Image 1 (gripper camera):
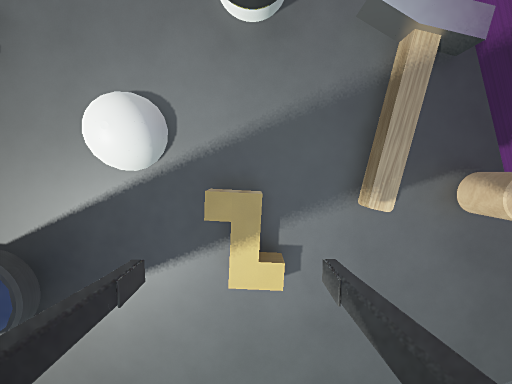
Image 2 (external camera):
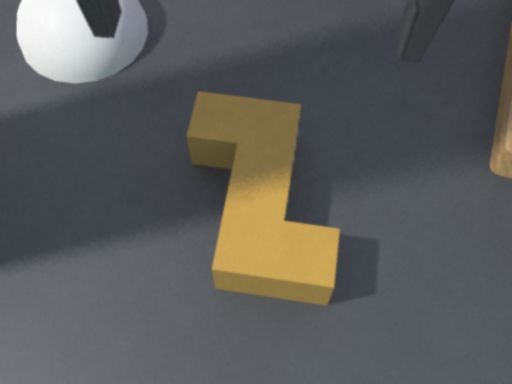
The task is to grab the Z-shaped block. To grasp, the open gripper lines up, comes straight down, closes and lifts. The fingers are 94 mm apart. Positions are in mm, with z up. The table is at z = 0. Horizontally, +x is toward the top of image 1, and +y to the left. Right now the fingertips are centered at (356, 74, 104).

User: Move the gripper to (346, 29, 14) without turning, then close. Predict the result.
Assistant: A finger hits the Z-shaped block on the way in.

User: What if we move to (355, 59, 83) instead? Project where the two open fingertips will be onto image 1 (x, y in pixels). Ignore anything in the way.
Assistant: (185, 258) and (335, 257)

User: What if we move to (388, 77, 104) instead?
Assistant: (134, 212) and (317, 212)
